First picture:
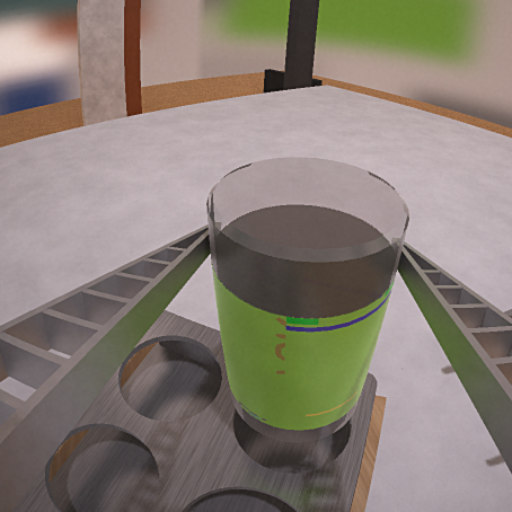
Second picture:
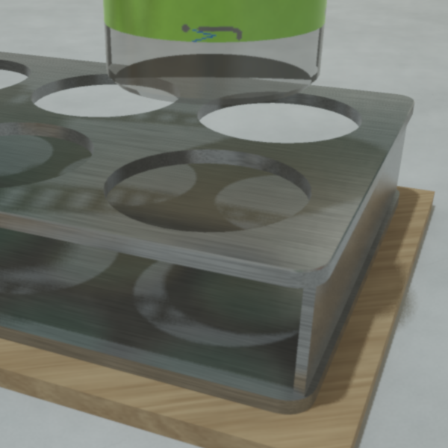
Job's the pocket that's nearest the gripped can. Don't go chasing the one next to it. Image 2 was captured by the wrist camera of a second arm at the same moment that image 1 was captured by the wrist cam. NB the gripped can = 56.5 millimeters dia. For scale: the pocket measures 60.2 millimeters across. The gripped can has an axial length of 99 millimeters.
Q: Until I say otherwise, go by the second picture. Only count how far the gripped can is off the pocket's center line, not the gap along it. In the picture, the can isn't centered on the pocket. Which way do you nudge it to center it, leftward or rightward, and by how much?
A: Leftward, 1 mm
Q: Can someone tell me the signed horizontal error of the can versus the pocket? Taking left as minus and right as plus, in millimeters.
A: +1 mm
